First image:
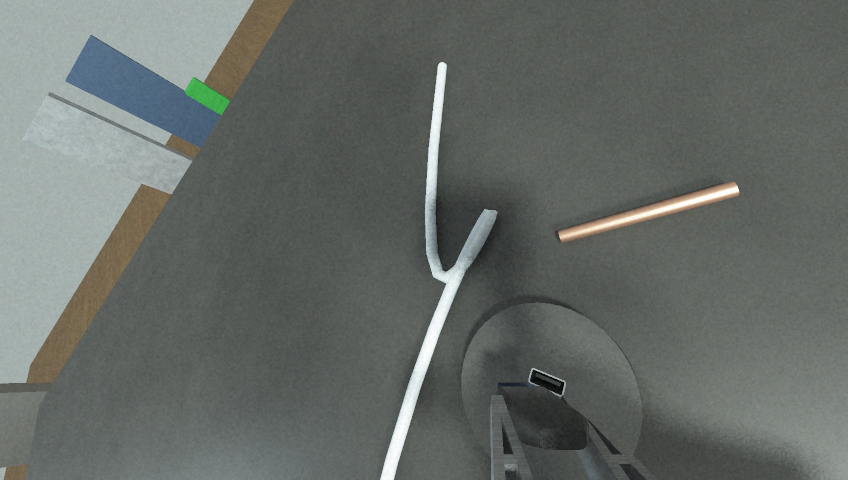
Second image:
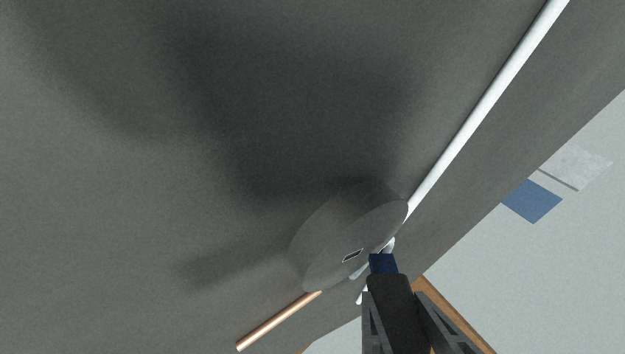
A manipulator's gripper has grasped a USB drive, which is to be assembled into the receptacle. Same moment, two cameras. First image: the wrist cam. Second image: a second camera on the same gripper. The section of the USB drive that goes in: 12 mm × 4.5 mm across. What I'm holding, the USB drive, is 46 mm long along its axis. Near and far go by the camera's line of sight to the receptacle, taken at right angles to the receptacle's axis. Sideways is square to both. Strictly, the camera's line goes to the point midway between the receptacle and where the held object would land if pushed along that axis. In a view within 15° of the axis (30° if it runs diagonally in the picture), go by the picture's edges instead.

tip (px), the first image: [513, 388]
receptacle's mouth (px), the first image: [546, 381]
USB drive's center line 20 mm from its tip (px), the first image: [529, 404]
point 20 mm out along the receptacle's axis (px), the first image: [531, 383]
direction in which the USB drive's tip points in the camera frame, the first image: [0.02, 0.18, 0.98]
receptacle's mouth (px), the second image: [352, 255]
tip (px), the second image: [380, 255]
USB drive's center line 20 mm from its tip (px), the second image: [390, 294]
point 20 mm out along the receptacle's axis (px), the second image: [379, 289]
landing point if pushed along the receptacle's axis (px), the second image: [369, 242]
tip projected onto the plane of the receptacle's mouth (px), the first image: [520, 387]
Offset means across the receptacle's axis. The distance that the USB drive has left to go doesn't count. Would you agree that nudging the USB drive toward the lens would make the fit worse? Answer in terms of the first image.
No
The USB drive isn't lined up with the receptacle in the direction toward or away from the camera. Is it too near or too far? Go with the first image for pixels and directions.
Too far
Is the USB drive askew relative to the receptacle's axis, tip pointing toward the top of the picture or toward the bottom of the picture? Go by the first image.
up
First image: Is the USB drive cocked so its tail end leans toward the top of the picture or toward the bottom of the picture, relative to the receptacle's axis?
down
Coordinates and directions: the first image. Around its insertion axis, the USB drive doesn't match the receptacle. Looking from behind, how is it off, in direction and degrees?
Counter-clockwise by 19°
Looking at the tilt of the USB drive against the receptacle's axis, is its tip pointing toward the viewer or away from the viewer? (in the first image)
away
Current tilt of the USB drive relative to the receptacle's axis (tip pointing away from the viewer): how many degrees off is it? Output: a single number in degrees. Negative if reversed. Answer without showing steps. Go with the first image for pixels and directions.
31
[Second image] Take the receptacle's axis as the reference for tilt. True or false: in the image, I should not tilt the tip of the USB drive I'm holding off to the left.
False
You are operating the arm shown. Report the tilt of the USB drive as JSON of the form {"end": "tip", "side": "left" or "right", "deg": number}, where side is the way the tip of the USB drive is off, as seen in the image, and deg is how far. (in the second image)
{"end": "tip", "side": "right", "deg": 24}
